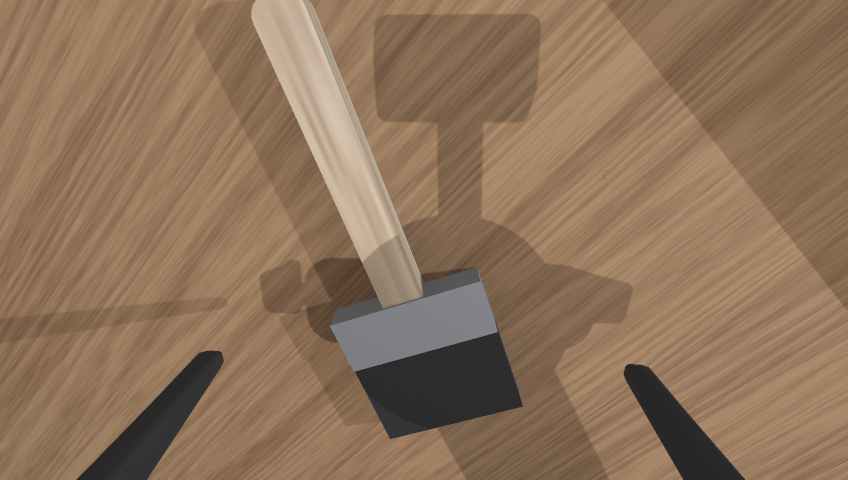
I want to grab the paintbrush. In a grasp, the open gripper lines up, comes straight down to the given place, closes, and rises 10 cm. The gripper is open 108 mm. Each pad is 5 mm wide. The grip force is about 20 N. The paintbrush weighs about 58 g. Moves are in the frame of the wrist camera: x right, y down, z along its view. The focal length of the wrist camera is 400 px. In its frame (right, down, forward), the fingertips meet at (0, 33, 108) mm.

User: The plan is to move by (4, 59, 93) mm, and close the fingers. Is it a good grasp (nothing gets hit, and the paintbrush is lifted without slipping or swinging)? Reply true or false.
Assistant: false

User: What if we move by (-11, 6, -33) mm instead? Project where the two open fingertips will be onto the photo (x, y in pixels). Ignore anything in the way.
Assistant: (74, 439) and (653, 458)

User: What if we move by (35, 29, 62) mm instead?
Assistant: (377, 383) and (632, 391)

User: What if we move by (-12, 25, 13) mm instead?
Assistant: (207, 425) and (564, 437)

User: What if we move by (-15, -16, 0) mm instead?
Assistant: (168, 297) and (569, 309)
